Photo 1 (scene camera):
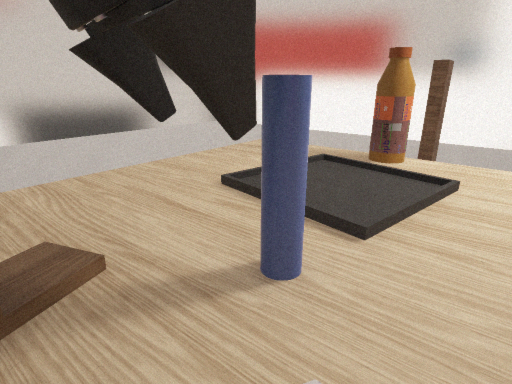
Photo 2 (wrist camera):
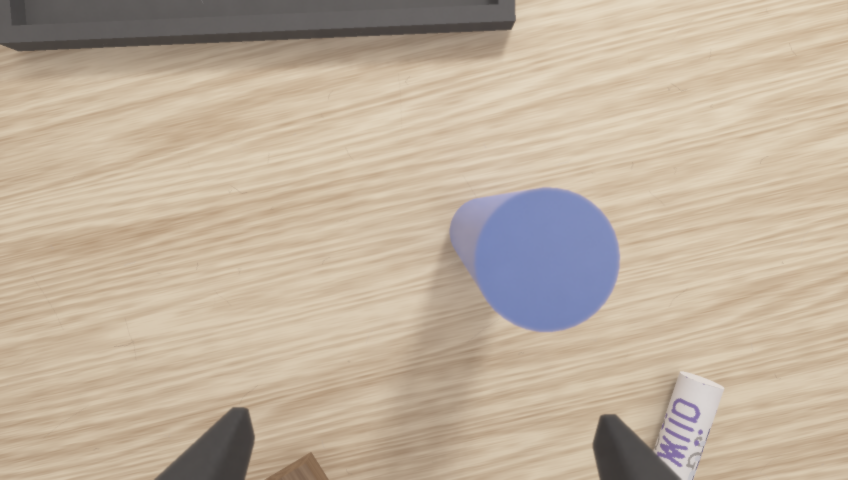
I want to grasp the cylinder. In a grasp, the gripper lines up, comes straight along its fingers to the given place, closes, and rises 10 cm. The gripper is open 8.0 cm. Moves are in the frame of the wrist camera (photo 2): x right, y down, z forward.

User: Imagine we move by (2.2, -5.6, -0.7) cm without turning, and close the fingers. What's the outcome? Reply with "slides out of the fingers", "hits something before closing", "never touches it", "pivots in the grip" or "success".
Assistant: success
